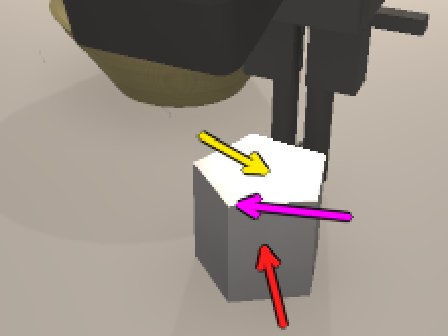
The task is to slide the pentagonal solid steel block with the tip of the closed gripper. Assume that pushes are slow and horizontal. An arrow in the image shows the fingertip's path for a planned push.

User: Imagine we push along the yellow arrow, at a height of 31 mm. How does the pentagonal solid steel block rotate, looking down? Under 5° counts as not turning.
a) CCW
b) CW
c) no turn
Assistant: b
